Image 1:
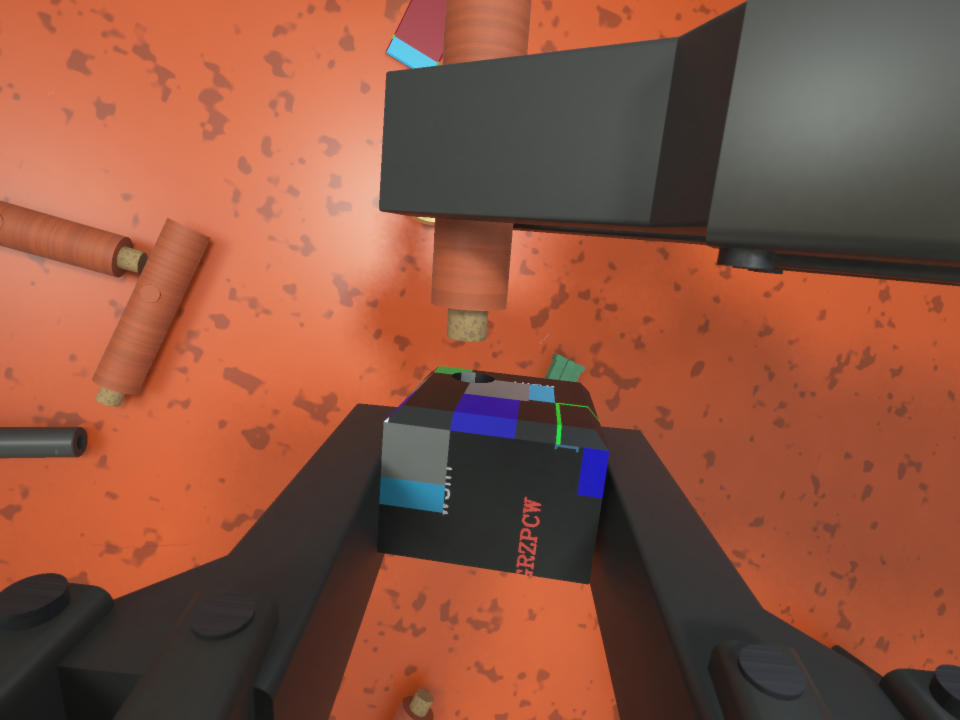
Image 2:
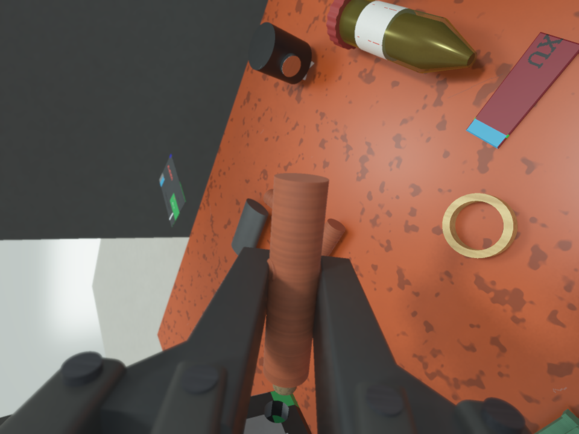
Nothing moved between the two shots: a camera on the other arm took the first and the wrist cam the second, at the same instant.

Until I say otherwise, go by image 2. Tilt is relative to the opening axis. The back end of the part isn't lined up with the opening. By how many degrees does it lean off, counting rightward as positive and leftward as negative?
-2°

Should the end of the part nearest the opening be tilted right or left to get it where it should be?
left

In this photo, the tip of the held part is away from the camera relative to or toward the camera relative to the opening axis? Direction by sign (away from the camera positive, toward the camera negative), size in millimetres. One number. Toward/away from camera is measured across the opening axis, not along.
3.0

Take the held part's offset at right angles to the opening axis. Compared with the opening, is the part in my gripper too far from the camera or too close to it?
It's too far from the camera.

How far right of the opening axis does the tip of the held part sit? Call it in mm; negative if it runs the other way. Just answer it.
1.4

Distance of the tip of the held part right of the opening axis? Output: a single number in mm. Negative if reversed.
1.4
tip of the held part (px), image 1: x=466, y=337
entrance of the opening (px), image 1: x=473, y=377
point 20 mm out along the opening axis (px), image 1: x=484, y=262
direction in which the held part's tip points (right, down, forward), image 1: [-0.07, 0.97, 0.23]
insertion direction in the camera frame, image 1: [-0.09, 0.97, 0.20]
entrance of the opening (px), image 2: x=276, y=411
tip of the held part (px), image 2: x=284, y=386
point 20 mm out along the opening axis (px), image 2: x=283, y=354
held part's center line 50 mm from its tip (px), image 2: x=297, y=225
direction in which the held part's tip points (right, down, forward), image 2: [-0.07, 0.96, 0.28]
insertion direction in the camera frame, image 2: [-0.10, 0.95, 0.29]
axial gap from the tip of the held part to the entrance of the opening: 6.4 mm
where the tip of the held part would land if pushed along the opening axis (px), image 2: x=282, y=403
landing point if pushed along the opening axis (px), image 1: x=463, y=372

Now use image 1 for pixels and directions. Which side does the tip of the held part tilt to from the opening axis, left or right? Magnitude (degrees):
right, 1°

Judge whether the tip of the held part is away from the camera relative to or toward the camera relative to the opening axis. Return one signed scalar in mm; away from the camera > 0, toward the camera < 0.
2.8

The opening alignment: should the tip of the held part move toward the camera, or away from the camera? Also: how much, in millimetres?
toward, 2.8 mm
